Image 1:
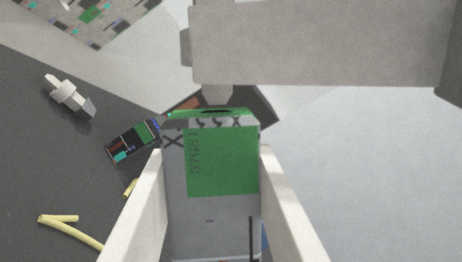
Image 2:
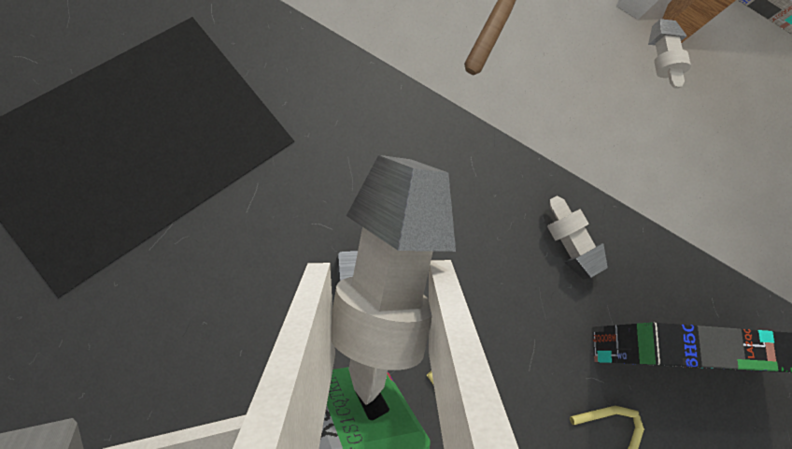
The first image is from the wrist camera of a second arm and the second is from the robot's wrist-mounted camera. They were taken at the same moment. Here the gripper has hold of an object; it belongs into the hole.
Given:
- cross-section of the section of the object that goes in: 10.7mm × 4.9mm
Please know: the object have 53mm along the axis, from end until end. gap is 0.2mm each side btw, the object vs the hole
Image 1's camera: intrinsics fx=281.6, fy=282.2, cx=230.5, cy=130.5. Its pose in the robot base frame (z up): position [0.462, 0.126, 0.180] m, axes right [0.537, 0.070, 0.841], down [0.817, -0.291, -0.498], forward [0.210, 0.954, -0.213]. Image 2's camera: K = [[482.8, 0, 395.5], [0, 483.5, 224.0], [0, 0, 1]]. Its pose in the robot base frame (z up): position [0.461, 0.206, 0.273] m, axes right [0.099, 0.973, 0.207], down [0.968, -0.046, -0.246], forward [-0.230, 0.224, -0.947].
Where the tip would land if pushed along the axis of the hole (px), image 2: (364, 406)
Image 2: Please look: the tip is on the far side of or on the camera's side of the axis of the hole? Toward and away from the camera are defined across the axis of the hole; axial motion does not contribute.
Camera's side
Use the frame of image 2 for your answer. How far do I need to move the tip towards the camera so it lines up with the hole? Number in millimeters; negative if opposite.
-1.4
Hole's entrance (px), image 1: (215, 111)
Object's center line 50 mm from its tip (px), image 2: (409, 177)
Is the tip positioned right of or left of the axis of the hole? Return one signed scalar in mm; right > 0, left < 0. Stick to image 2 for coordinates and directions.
-2.0
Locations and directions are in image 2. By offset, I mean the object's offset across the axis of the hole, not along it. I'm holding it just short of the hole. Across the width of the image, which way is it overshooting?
To the left.
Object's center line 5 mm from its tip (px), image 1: (216, 90)
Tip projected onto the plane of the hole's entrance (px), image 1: (217, 112)
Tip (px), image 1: (216, 104)
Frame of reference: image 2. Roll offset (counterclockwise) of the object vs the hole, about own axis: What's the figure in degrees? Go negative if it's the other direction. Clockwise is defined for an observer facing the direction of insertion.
10
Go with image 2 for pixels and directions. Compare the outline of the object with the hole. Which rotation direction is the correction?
Clockwise
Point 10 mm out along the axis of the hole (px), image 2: (376, 364)
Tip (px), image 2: (364, 395)
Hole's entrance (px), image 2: (373, 402)
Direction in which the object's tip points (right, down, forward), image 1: [0.03, 0.99, 0.11]
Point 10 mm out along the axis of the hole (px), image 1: (214, 83)
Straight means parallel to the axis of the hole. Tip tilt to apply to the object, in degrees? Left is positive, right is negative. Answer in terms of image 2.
-7°
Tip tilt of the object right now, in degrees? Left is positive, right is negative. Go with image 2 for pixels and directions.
+7°
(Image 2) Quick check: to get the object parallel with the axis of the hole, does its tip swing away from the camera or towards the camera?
Away
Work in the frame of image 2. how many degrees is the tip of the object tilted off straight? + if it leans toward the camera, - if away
+2°
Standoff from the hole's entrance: 2.7 mm
